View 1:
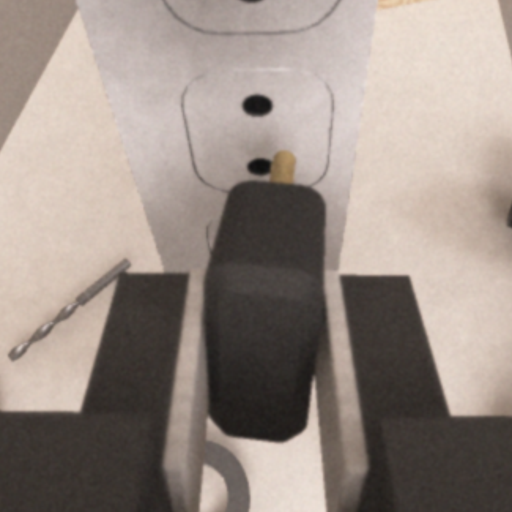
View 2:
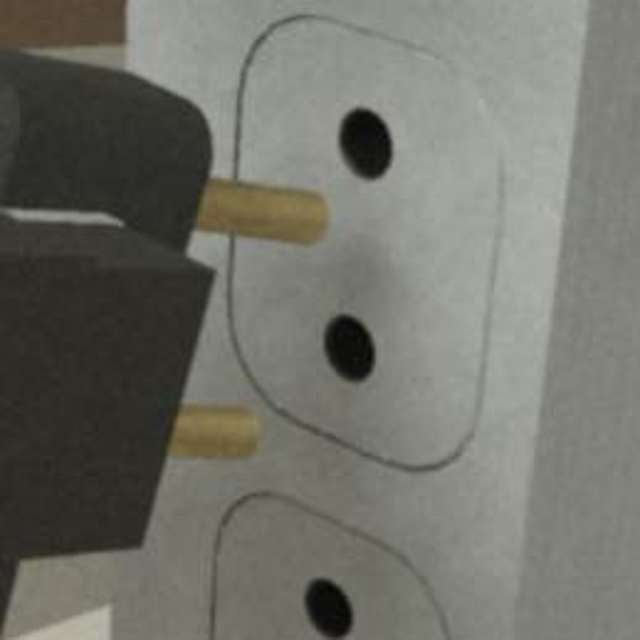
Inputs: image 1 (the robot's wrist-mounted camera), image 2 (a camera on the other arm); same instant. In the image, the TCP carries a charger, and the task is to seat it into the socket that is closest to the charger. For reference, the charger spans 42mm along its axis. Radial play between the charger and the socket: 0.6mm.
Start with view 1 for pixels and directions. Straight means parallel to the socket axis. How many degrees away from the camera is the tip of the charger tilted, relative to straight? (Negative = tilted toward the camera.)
17°

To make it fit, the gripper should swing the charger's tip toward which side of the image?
Left

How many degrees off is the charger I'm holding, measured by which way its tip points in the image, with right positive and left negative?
6°

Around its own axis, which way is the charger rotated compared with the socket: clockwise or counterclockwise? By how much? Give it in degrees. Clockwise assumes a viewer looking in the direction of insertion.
Clockwise, 2°

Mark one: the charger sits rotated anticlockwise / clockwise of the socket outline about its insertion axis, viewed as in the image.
clockwise

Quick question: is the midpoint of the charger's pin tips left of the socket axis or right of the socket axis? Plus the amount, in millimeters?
Right, 4.8 mm

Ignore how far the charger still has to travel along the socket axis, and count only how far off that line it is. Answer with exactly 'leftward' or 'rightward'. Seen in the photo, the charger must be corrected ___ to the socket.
leftward

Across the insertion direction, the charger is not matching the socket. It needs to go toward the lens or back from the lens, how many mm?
Toward the lens, 1.7 mm.

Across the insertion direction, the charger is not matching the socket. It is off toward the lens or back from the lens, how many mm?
Back from the lens, 1.7 mm.
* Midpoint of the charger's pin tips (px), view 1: [282, 199]
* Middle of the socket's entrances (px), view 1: [259, 138]
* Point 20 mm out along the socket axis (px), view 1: [257, 214]
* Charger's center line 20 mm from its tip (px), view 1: [272, 267]
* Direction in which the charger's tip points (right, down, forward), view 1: [0.12, -0.55, 0.83]
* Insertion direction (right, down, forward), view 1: [0.02, -0.78, 0.63]
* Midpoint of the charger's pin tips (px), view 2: [279, 328]
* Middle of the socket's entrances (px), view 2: [357, 248]
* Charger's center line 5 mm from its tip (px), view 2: [237, 324]
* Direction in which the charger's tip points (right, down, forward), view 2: [0.72, -0.04, 0.70]
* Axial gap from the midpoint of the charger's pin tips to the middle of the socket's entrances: 15.0 mm
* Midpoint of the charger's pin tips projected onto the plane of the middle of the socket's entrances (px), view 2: [396, 283]
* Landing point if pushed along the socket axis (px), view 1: [281, 143]
